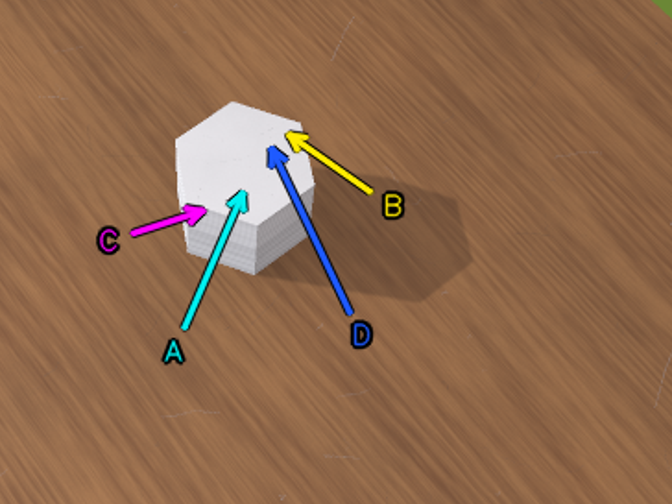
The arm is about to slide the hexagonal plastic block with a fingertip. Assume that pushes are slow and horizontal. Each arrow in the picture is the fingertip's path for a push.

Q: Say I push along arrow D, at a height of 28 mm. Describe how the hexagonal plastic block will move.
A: It slides, and turns counterclockwise by about 40° (seen from above).
